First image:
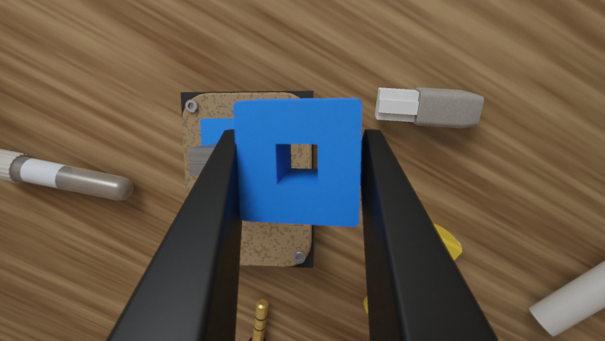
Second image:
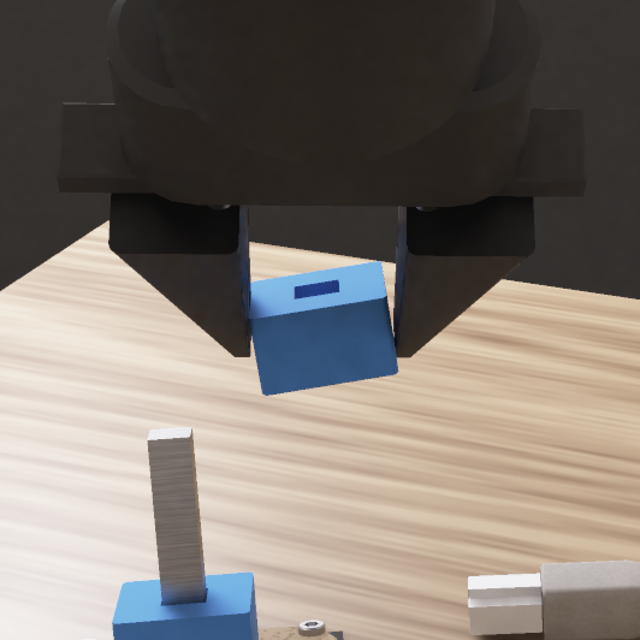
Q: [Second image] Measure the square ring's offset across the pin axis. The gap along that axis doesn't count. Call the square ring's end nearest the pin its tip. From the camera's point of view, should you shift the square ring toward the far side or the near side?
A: The near side

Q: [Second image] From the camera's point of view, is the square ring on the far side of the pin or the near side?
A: The far side

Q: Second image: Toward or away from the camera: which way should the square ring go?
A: Toward the camera

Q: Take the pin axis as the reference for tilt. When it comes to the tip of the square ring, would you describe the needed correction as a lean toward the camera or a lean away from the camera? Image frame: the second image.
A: Toward

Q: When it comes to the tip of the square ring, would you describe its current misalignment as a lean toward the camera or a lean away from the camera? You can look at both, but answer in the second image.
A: Away

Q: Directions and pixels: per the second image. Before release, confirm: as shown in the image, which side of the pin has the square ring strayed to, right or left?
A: Right

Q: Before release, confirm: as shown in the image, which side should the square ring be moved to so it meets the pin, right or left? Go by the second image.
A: Left

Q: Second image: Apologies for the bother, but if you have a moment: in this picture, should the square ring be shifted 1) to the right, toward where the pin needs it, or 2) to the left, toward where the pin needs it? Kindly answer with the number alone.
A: 2

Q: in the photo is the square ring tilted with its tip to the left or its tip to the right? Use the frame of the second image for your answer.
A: right

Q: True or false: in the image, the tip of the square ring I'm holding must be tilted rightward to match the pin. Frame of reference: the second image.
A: False
